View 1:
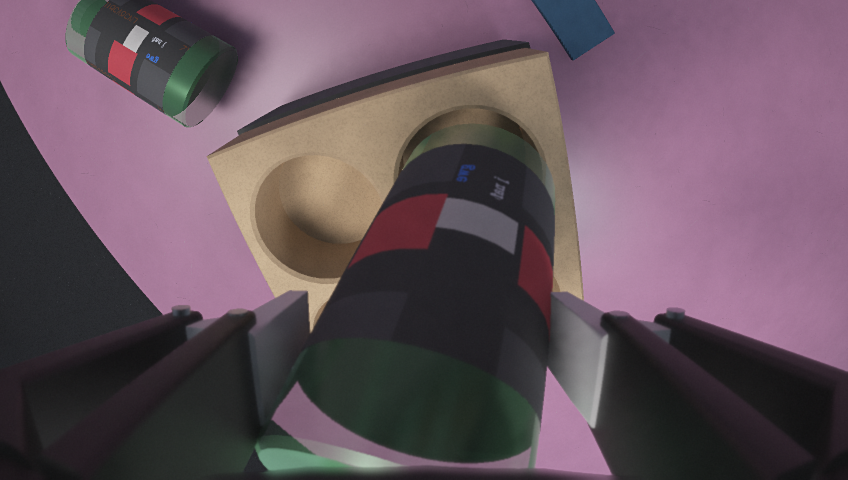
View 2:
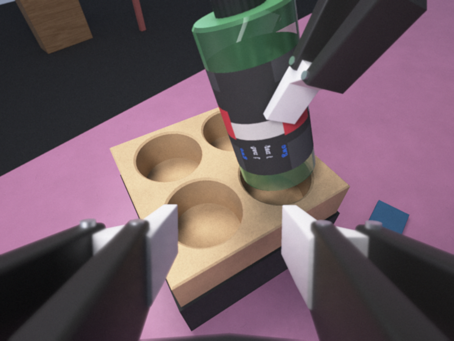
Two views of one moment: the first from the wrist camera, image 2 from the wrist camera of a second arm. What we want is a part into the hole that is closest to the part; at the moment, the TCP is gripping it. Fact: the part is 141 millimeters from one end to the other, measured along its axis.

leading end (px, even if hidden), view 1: [478, 191]
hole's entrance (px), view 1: [471, 182]
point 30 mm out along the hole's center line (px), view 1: [478, 208]
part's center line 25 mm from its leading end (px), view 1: [468, 227]
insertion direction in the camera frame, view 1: [0.01, -0.47, 0.88]
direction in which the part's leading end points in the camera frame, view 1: [0.25, -0.63, 0.73]
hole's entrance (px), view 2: [275, 173]
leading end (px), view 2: [277, 166]
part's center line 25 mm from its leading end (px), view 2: [272, 144]
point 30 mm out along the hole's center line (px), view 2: [279, 151]
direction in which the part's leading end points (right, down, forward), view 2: [0.29, 0.74, 0.60]
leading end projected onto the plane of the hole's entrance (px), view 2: [276, 175]
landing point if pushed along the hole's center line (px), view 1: [475, 182]
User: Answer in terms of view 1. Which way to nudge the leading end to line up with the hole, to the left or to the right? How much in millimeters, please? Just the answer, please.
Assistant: 1.7 mm left
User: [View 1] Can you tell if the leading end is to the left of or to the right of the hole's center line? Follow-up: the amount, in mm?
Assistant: 1.7 mm right
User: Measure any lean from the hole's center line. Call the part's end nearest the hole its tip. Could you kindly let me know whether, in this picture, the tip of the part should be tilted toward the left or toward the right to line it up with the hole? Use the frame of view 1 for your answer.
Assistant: The tip should be tilted toward the left.
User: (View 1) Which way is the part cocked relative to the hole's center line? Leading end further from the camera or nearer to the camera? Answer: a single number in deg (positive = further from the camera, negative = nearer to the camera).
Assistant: -8.2
